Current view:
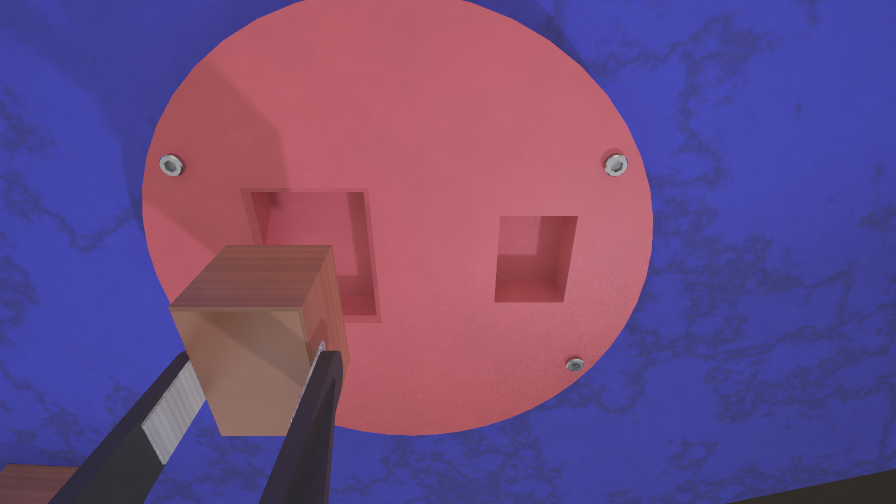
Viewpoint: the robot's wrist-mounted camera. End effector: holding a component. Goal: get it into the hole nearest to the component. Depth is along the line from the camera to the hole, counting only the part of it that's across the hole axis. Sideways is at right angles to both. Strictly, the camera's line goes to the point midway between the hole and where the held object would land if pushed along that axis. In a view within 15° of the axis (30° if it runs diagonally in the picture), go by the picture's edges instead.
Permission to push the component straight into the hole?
Yes. It's lined up and straight, so push it straight in.
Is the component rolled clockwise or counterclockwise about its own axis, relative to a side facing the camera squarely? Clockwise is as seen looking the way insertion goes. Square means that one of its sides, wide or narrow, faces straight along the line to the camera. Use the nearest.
Counterclockwise
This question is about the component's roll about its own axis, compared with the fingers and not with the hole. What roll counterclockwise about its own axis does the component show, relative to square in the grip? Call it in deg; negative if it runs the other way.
0
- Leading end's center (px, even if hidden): x=294, y=306
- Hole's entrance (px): x=317, y=261
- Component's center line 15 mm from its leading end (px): x=275, y=341
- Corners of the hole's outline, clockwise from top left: x=247, y=194, x=362, y=194, x=375, y=318, x=279, y=318
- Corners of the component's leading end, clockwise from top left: x=230, y=245, x=330, y=245, x=348, y=357, x=263, y=357
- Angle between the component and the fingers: 0°
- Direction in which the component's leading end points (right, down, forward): [0.00, -0.50, 0.87]
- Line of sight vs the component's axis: 42°
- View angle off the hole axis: 35°
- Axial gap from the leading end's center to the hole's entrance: 25 mm
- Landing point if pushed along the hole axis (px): x=317, y=261
